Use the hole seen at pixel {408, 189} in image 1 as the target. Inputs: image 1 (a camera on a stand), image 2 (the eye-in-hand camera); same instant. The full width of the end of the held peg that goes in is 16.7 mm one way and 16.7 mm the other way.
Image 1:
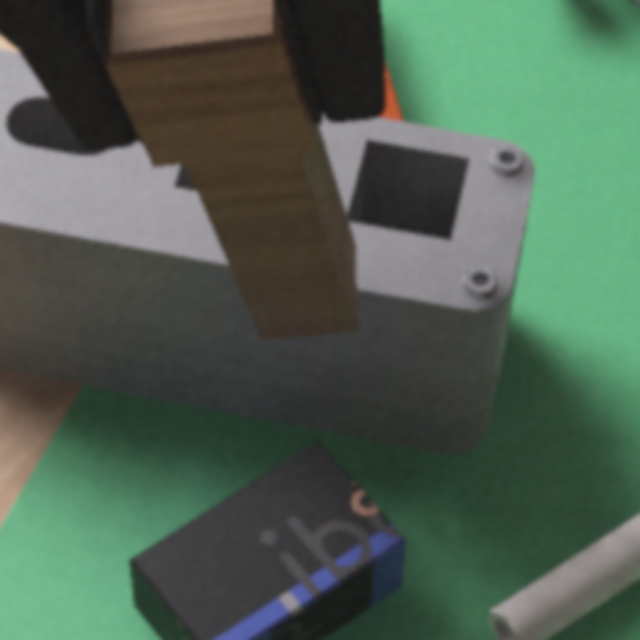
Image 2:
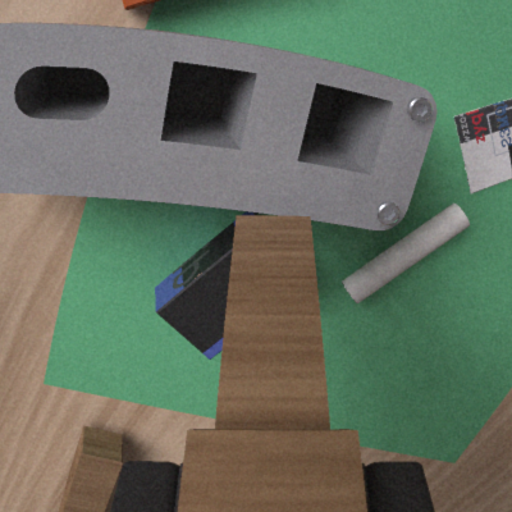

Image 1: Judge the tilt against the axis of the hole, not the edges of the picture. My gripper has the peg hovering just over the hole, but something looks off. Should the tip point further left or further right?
Further left.
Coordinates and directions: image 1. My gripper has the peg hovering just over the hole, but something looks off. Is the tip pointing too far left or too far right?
Too far right.
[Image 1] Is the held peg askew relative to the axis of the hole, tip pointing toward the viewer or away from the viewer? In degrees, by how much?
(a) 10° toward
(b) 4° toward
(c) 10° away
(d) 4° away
c
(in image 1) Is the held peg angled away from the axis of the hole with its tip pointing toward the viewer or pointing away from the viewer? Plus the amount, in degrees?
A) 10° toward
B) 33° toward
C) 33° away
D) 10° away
D
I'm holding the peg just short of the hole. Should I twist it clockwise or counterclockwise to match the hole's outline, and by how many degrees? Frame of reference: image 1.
Clockwise, 13 degrees.
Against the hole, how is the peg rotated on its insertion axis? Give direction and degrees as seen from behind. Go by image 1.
Anticlockwise 13°
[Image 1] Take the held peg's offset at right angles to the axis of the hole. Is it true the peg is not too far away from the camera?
Yes
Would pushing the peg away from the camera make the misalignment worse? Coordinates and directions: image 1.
No
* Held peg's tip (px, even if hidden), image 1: (309, 293)
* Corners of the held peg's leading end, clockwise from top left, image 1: (263, 257), (352, 247), (355, 330), (265, 339)
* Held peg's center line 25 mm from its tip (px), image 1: (282, 221)
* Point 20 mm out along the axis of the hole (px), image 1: (415, 112)
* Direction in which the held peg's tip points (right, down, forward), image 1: [0.17, 0.31, 0.94]
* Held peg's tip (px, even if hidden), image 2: (273, 245)
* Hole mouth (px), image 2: (345, 130)
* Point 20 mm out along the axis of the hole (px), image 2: (376, 150)
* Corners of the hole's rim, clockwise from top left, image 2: (316, 82), (393, 101), (372, 175), (297, 161)
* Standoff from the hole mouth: 4.5 mm
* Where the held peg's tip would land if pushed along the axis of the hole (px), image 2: (269, 237)
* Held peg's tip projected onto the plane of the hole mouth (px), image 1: (308, 308)
